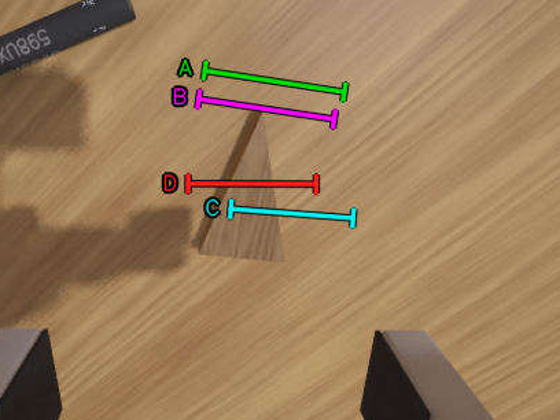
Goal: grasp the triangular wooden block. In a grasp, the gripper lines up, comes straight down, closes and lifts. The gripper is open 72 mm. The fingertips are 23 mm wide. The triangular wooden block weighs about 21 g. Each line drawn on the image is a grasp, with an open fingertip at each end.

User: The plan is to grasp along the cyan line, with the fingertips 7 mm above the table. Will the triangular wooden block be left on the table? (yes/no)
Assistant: yes
